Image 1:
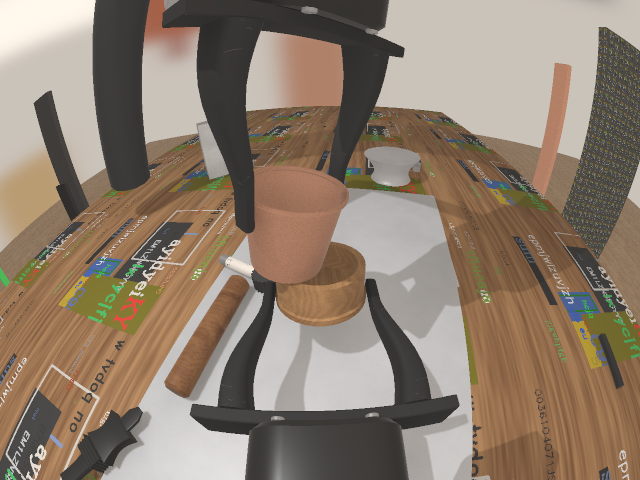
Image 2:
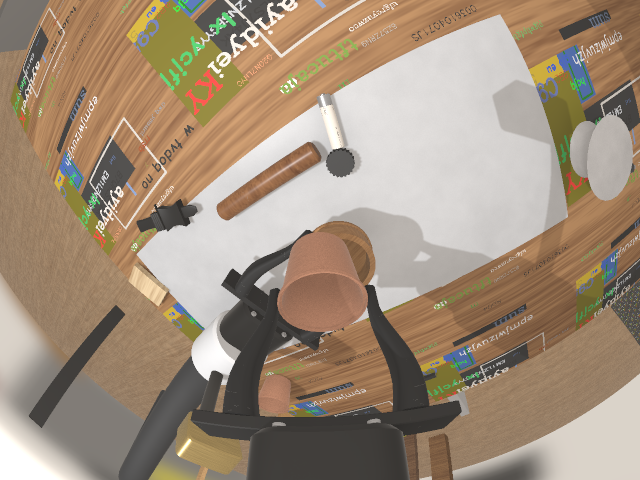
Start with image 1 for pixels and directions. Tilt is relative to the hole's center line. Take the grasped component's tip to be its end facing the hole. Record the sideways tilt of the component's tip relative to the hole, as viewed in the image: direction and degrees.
Left, 10°

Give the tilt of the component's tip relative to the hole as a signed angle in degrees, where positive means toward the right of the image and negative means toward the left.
-10°

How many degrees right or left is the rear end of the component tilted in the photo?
10° right.

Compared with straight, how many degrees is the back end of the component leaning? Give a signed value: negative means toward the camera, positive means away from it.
-9°

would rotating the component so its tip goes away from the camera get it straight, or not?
no

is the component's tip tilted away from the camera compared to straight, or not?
yes

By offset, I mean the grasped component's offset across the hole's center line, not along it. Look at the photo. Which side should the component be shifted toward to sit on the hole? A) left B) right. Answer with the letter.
B

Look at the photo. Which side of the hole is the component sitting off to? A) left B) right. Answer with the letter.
A
